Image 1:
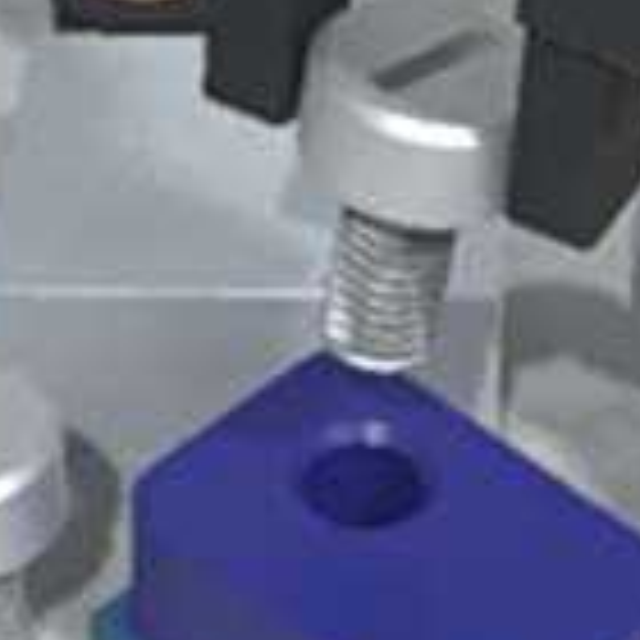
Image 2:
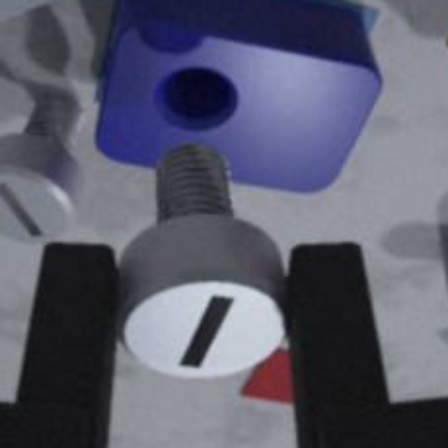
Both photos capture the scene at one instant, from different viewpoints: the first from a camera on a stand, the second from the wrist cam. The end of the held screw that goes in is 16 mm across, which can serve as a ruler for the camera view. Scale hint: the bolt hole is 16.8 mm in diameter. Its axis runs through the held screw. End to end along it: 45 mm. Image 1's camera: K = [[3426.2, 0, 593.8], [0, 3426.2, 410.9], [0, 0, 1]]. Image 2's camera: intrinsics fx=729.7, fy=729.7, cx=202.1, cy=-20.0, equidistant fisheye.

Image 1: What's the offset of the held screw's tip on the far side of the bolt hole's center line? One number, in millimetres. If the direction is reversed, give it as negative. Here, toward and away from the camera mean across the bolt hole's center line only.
2

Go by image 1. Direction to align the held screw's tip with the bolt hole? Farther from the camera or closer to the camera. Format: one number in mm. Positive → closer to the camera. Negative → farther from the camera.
2

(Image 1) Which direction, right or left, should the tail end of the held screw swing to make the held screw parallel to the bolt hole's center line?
Left

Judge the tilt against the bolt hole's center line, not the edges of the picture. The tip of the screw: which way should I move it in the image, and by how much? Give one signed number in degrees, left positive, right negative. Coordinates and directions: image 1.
-5.7°

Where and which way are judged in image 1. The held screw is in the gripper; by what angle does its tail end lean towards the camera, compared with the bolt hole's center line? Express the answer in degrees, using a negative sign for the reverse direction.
-3.5

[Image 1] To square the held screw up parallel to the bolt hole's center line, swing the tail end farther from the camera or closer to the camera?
Closer
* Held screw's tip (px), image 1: [375, 333]
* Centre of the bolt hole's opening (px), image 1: [364, 475]
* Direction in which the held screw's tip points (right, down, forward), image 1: [-0.20, 0.74, 0.64]
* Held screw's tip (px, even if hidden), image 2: [191, 168]
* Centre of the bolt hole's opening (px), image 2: [196, 99]
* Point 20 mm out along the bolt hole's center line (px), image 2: [195, 157]
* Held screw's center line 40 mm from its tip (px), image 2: [203, 311]
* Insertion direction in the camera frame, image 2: [0.00, -0.51, 0.86]
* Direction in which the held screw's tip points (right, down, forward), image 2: [-0.06, -0.42, 0.90]
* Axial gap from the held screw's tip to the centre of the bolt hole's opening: 25 mm
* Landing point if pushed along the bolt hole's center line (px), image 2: [192, 95]
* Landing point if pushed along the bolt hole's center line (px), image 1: [364, 466]

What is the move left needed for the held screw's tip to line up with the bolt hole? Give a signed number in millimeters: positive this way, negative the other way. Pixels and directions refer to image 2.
-1

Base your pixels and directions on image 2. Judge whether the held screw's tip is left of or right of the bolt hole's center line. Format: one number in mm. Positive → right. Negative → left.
-1

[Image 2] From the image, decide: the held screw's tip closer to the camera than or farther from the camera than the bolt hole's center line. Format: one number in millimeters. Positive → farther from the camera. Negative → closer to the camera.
-1

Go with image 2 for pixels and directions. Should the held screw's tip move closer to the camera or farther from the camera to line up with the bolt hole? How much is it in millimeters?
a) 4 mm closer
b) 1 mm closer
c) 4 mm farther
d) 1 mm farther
d
